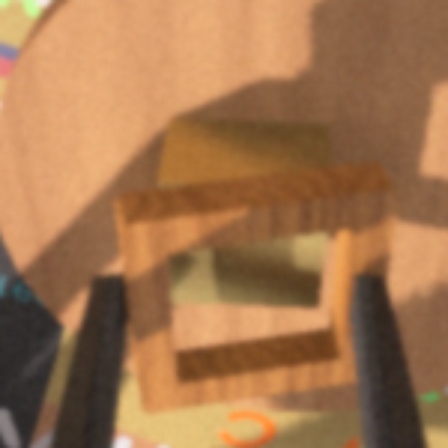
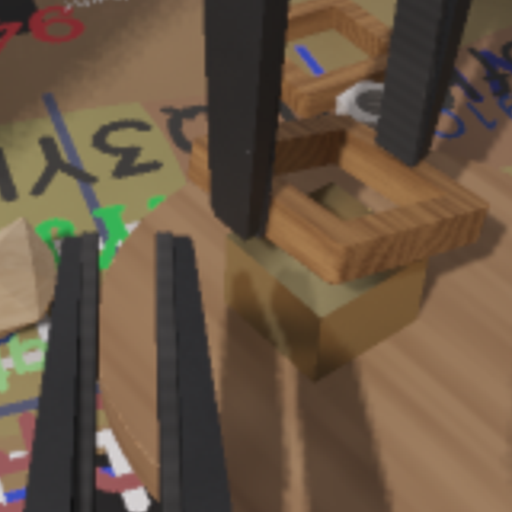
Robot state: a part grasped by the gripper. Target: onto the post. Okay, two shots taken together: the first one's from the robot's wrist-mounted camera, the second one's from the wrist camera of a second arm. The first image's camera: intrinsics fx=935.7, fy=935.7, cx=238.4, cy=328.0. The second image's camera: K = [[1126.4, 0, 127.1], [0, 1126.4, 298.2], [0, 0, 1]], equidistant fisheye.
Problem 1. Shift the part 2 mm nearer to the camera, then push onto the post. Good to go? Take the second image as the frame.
No. Tilt the part's tail end 8 degrees to the left and 13 degrees nearer to the camera, pivoting on its leading end. Then make that move, and push it straight on.
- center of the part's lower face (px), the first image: (251, 278)
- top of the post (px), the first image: (243, 249)
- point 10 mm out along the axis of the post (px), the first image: (239, 297)
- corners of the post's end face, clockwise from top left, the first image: (157, 183), (330, 189), (319, 309), (167, 302)
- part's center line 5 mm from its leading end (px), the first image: (258, 301)
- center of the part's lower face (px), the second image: (333, 208)
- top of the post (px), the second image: (327, 245)
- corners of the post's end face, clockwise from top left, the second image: (225, 235), (332, 181), (429, 255), (321, 317)
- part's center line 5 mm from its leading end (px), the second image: (340, 182)
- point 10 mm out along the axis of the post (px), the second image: (331, 199)
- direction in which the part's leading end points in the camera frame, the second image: [-0.14, 0.83, 0.54]
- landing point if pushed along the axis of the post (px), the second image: (330, 239)
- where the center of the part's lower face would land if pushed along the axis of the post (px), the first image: (253, 246)
